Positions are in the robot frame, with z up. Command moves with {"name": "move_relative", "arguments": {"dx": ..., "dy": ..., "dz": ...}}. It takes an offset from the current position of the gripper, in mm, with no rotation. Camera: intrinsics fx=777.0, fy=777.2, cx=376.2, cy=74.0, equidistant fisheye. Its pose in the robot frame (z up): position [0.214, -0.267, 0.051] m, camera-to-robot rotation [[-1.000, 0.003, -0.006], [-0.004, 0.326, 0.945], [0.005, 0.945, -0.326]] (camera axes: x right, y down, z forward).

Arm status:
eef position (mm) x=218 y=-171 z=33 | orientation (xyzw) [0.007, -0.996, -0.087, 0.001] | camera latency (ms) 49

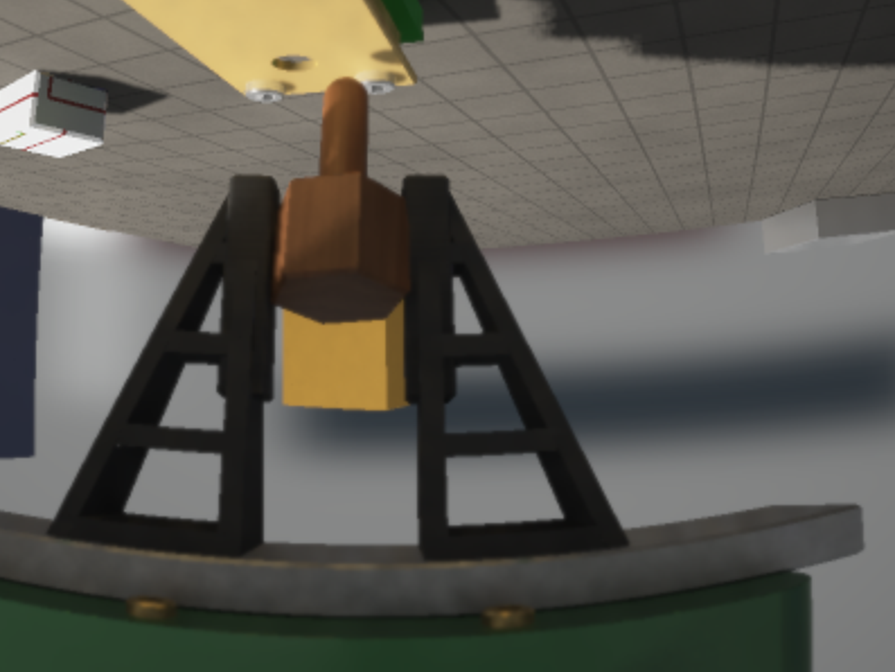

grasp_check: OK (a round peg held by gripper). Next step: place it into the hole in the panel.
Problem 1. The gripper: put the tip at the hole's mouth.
{"name": "move_relative", "arguments": {"dx": 8, "dy": 4, "dz": -4}}
